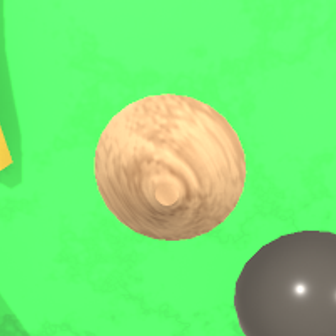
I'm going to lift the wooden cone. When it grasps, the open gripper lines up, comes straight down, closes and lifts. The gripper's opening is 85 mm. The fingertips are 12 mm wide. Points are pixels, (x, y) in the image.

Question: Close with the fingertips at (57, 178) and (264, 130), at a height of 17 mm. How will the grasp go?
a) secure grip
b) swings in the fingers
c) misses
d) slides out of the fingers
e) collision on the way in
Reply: d
